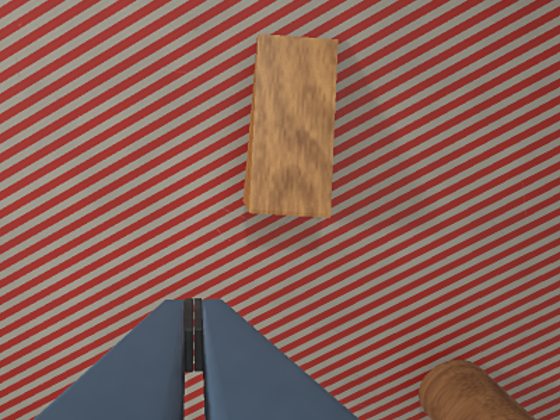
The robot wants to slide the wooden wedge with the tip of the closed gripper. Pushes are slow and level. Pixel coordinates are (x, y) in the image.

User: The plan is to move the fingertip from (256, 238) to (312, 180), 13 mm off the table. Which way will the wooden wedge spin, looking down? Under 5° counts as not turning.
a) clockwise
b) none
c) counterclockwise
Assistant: c
